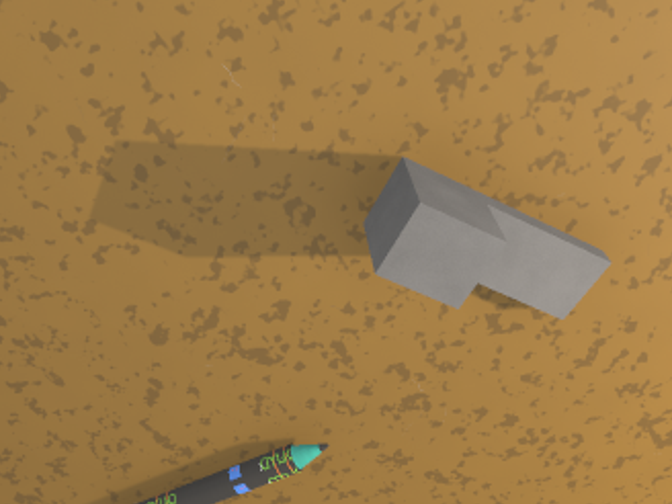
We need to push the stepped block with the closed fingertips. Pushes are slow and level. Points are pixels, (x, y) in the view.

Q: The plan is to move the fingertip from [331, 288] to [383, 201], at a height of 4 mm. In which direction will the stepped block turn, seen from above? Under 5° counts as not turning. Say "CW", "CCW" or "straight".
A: CW
